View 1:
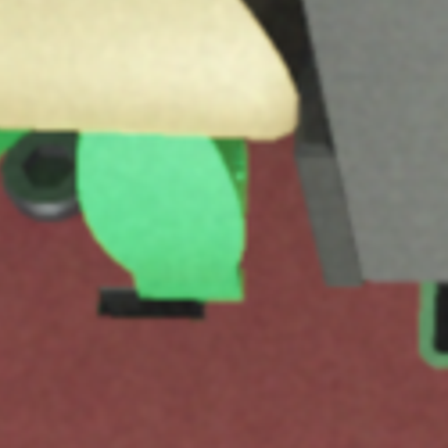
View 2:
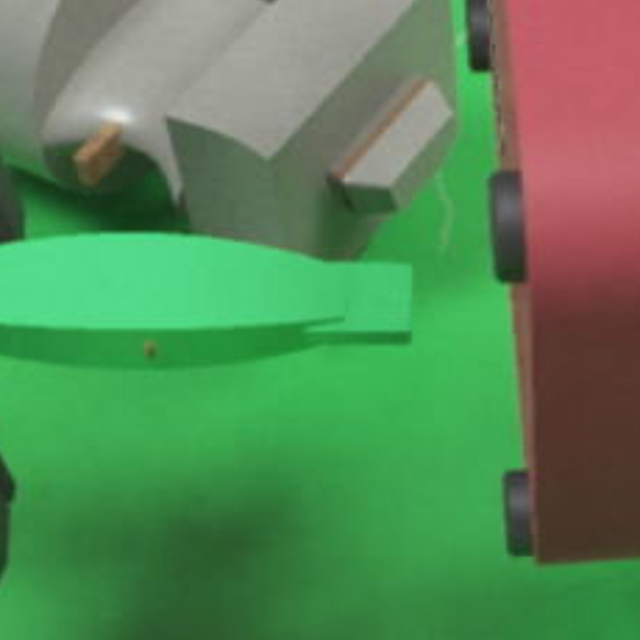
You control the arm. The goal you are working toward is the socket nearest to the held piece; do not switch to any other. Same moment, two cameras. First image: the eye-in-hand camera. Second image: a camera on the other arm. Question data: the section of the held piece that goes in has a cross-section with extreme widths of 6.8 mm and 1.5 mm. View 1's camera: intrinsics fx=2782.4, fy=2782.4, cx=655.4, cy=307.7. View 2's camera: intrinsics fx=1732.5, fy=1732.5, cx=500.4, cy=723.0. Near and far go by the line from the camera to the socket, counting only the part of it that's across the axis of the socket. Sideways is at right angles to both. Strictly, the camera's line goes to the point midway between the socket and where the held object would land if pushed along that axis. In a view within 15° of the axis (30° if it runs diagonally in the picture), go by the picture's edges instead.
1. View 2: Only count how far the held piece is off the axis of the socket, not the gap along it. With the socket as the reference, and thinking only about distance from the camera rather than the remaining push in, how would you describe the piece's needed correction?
Closer to the camera
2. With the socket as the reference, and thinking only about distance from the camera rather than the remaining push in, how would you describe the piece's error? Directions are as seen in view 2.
Further from the camera than the target
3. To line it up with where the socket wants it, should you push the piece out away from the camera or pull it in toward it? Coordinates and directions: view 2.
Pull in
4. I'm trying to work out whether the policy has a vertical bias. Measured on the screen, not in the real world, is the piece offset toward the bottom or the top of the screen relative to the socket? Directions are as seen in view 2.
Top
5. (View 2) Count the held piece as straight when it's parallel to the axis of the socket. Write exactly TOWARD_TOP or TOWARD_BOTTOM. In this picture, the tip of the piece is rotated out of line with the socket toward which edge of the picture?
TOWARD_BOTTOM
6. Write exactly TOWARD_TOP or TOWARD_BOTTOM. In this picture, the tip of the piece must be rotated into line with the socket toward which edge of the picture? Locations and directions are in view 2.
TOWARD_TOP
